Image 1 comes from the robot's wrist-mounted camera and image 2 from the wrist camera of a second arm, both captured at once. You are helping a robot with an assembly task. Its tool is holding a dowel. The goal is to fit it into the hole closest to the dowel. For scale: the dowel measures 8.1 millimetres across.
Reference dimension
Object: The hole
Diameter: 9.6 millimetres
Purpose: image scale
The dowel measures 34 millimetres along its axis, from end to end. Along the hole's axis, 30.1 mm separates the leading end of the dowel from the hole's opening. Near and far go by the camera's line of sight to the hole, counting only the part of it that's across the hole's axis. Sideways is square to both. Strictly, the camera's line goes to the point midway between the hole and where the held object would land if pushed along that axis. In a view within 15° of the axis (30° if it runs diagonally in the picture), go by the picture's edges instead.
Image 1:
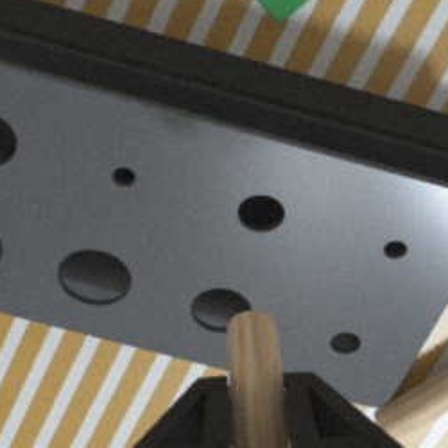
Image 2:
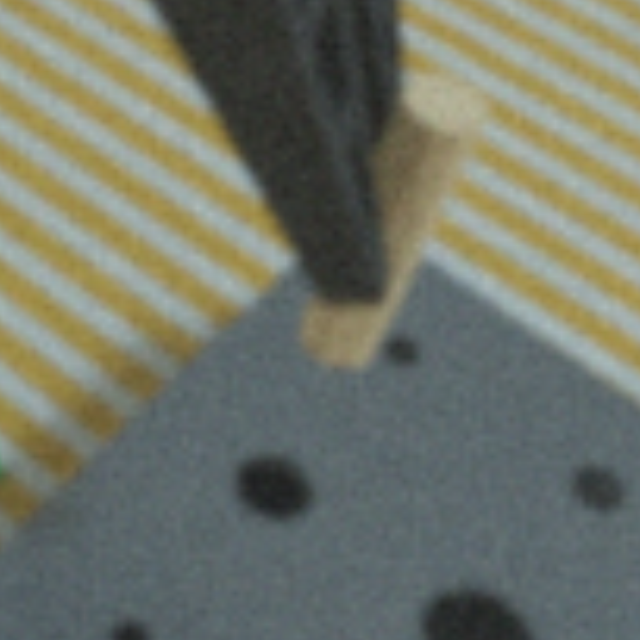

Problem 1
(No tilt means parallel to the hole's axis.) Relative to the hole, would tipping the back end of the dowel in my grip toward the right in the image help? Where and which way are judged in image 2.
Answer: Yes
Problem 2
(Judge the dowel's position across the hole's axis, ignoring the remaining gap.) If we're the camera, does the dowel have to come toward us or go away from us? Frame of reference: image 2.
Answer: away from us
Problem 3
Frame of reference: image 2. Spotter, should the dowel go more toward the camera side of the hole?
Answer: No
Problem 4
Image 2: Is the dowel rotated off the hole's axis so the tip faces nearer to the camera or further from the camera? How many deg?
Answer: 3° nearer
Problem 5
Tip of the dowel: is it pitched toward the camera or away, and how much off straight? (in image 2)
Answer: Toward, 3°
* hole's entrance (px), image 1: (261, 213)
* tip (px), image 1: (251, 329)
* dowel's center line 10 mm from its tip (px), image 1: (255, 381)
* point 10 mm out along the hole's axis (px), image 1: (261, 249)
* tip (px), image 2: (337, 338)
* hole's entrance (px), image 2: (273, 486)
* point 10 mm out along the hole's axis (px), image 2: (299, 438)
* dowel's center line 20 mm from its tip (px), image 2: (398, 205)
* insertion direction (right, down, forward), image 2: [-0.15, 0.56, 0.82]
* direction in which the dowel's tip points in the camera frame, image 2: [-0.15, 0.61, 0.78]
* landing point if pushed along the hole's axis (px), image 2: (256, 493)
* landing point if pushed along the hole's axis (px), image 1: (251, 207)
